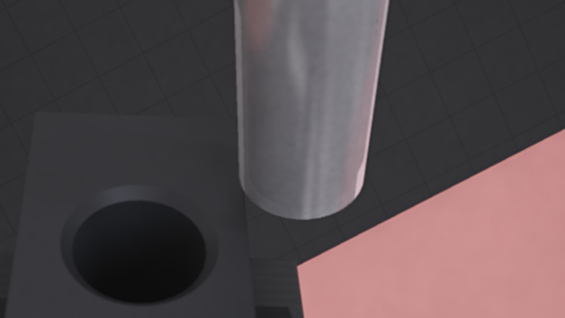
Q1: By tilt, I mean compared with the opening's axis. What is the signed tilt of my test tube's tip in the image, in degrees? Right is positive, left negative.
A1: 8.1°

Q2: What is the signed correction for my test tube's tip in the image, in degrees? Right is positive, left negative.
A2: -8.1°

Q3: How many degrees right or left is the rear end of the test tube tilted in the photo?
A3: 8.1° left.

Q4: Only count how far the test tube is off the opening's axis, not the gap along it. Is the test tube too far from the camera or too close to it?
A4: Too far from the camera, by 13.4 mm.

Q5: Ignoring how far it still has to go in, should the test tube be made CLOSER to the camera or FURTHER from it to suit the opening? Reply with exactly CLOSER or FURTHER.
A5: CLOSER

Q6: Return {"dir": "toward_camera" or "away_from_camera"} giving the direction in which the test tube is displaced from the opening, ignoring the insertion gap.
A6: {"dir": "away_from_camera"}

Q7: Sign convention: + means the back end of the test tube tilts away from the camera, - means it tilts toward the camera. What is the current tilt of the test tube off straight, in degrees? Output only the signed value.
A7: -2.6

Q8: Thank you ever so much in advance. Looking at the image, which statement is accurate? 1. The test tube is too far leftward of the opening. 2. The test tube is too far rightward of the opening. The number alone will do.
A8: 2
